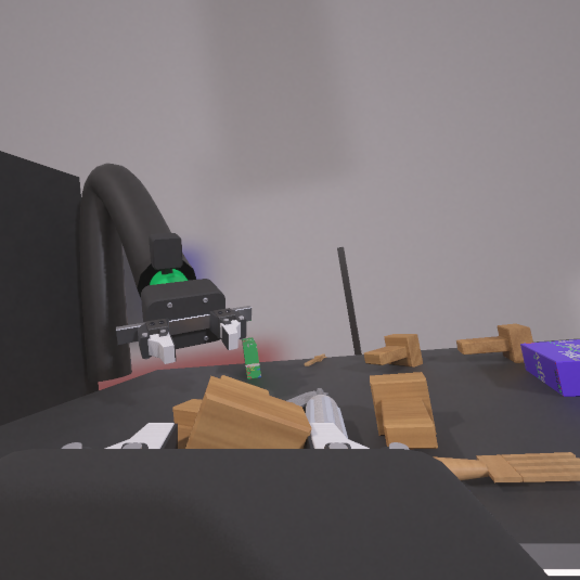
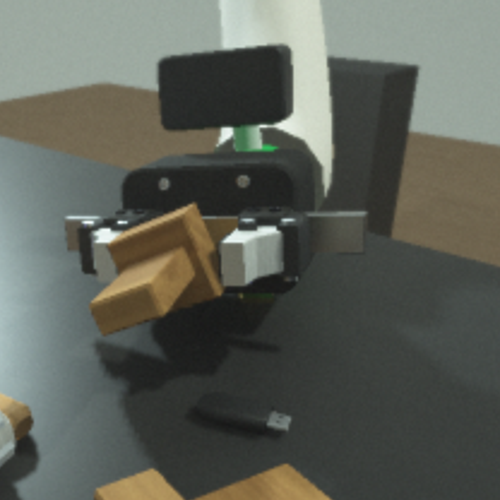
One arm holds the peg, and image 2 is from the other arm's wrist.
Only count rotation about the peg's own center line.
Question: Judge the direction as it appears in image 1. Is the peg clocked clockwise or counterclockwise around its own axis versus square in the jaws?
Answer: Clockwise
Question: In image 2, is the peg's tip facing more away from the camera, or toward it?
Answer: Toward
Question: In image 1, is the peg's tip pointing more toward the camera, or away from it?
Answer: Away
